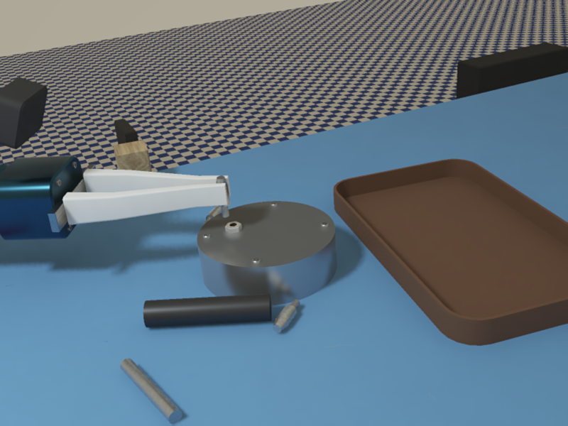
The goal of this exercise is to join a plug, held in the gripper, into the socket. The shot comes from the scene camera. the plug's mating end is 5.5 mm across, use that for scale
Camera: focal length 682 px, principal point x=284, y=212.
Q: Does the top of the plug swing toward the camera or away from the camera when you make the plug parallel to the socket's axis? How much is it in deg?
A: away, 2°

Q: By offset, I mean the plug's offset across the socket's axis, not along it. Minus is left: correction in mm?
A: 4.8 mm

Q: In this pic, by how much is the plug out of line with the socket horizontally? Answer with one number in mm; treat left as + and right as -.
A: +4.8 mm

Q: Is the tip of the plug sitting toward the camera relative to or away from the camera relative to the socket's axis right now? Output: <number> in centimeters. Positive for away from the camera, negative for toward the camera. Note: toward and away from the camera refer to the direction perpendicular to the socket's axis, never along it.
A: -0.03

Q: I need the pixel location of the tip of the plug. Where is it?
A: x=225, y=216

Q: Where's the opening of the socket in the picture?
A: x=233, y=224

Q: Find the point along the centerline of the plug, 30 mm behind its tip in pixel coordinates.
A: x=221, y=181

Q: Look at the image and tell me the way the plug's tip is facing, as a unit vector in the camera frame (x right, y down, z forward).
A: [0.08, 0.87, 0.48]

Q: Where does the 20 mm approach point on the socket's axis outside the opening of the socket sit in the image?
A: x=230, y=201

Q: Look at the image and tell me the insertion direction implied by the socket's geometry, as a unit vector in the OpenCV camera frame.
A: [0.07, 0.89, 0.45]

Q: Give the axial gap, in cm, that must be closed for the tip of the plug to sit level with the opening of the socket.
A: 0.80 cm

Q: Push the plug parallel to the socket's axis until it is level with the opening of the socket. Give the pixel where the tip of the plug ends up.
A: x=227, y=225

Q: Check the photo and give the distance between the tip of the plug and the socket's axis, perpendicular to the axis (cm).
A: 0.48 cm
